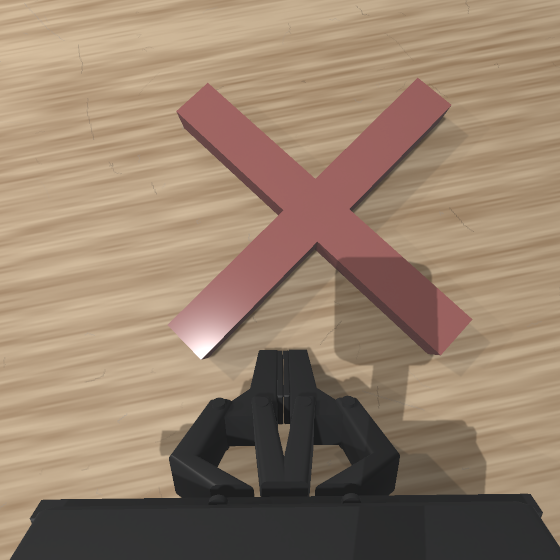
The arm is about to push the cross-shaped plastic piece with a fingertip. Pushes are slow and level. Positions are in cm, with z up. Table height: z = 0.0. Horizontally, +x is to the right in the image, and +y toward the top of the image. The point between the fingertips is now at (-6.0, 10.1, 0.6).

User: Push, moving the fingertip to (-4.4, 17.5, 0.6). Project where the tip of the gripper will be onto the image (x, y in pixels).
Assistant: (316, 204)

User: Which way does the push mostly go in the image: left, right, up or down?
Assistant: up

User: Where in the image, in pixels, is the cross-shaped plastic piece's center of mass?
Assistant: (315, 214)

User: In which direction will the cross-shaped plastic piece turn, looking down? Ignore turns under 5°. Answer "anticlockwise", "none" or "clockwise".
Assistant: none

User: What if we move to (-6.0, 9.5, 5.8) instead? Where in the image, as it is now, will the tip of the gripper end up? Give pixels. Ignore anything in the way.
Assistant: (282, 394)
